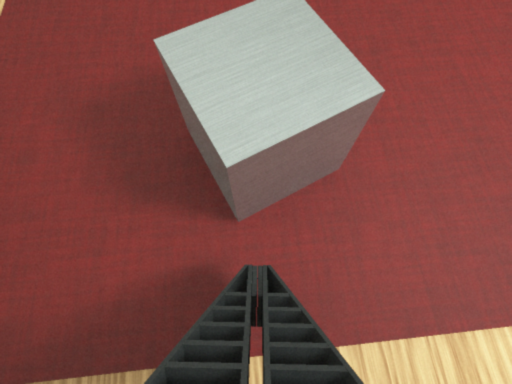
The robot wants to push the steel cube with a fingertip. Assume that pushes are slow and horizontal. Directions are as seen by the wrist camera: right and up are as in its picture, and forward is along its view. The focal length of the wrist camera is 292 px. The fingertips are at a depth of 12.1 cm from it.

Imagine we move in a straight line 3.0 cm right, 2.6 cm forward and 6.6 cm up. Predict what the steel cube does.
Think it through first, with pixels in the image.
The push goes from [257, 280] to [316, 133].
In the image, it goes mostly up.
The center of mass is at [262, 115]. Projected to the push's height, it's at [262, 130].
The push's line passes right of the center of mass.
Pushing up, right of the center of mass, turns it counterclockwise.
Answer: It slides, and turns counterclockwise by about 25° (seen from above).
